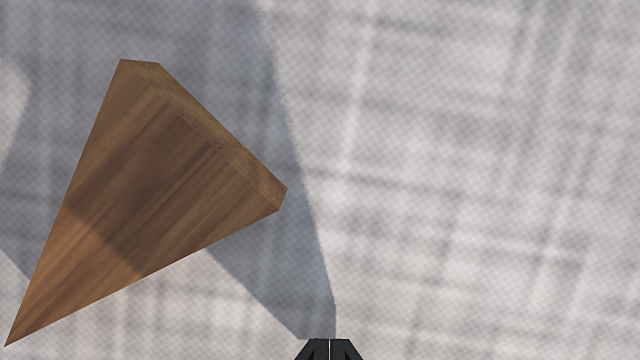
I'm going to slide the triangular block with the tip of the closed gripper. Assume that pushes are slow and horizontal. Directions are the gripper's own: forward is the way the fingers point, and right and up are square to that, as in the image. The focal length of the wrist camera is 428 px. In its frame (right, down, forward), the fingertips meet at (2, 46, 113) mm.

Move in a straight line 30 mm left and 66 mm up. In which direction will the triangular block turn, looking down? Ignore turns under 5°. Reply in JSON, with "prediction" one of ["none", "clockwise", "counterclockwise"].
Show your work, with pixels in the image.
The push goes from (329, 355) to (200, 102).
In the image, it goes mostly up.
The center of mass is at (148, 201). Projected to the push's height, it's at (155, 197).
The push's line passes right of the center of mass.
Pushing up, right of the center of mass, turns it counterclockwise.
Answer: {"prediction": "counterclockwise"}
